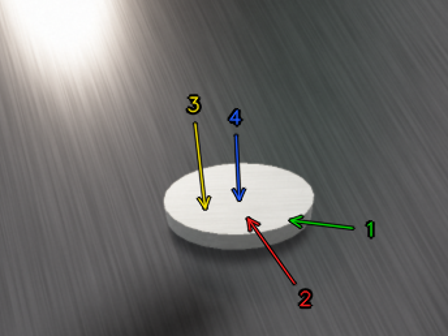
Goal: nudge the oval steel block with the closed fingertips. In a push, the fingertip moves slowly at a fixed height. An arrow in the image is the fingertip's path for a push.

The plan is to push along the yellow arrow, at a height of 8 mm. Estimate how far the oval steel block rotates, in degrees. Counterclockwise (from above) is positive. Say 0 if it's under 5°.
37
